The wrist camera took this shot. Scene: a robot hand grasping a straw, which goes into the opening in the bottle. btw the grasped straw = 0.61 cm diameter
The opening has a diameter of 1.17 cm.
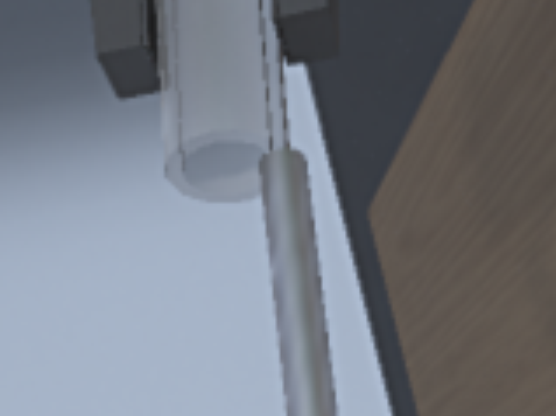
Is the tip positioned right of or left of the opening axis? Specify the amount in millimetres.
Right, 6.9 mm
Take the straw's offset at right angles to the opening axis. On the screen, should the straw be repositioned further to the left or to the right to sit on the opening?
It should be repositioned further to the left.
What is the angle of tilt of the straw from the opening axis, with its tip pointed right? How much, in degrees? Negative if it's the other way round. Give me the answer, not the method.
-1.9
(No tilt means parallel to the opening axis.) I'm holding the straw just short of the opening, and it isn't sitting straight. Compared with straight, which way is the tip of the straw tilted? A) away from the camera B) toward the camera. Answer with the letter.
A
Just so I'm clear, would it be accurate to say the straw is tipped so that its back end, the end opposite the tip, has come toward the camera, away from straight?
Yes
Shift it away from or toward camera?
Away
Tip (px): (282, 163)
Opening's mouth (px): (228, 168)
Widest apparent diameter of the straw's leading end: 48 px
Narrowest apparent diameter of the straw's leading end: 30 px
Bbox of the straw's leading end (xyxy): [258, 147, 306, 178]
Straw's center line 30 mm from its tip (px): (307, 379)
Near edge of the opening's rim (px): (225, 140)
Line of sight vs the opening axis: 57.2°
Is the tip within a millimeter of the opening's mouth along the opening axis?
Yes
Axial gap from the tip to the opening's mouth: 0.7 mm
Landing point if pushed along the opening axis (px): (282, 158)
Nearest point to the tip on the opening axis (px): (228, 173)
